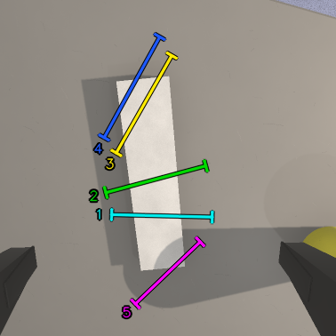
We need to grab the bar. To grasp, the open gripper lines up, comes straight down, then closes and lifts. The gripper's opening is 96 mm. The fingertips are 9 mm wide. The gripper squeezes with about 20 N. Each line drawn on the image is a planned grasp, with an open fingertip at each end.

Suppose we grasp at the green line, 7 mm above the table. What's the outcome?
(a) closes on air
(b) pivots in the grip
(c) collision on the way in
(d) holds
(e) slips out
d
